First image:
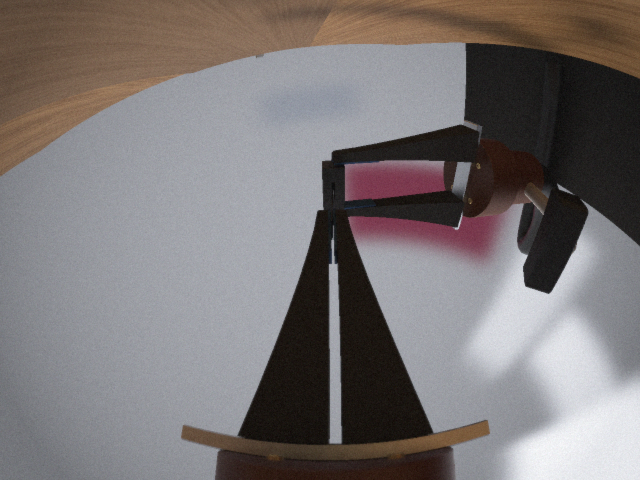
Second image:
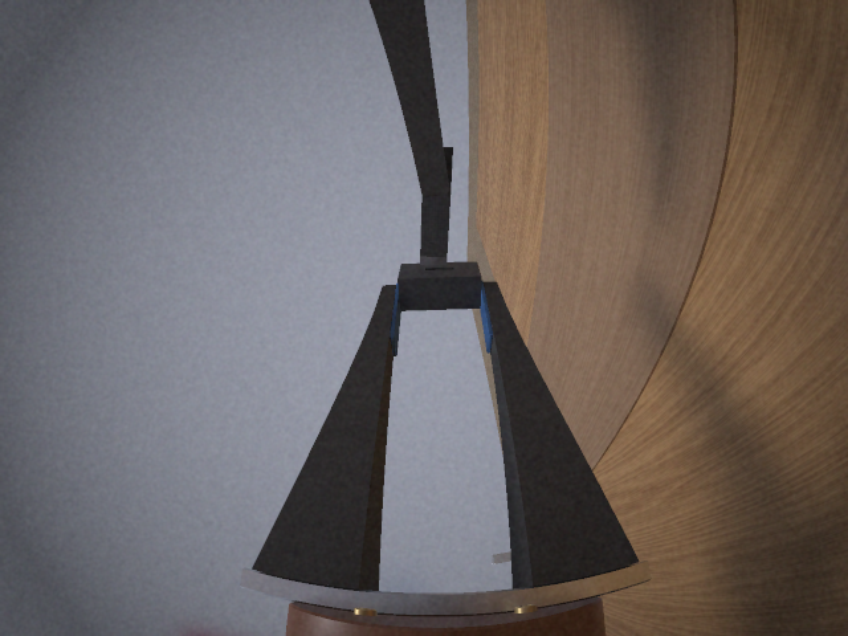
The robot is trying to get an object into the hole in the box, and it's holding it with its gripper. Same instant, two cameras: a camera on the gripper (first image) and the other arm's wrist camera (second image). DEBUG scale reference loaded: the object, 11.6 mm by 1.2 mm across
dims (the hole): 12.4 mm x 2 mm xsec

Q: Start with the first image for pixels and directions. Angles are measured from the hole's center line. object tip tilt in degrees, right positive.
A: 2
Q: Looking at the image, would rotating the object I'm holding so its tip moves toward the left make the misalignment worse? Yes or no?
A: No
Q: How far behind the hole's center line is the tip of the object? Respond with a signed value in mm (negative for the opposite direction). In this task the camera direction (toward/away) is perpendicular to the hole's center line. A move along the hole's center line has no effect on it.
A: 3
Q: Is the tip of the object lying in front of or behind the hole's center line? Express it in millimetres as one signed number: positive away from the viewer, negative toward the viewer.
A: 3
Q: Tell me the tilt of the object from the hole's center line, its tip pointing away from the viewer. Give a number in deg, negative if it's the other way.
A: 5
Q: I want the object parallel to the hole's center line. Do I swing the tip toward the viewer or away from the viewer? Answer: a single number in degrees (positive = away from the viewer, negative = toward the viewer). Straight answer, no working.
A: -5
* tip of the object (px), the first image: (333, 195)
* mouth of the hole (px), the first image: (333, 190)
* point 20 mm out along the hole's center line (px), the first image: (333, 204)
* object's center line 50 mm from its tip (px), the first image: (331, 230)
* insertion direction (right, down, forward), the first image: [0.02, -0.60, 0.80]
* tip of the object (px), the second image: (433, 265)
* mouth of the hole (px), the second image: (439, 268)
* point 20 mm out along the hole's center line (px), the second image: (438, 224)
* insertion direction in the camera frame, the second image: [0.05, 0.85, 0.53]
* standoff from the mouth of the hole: 2 mm
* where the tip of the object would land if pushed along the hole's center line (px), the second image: (433, 268)
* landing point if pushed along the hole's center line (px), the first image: (333, 194)
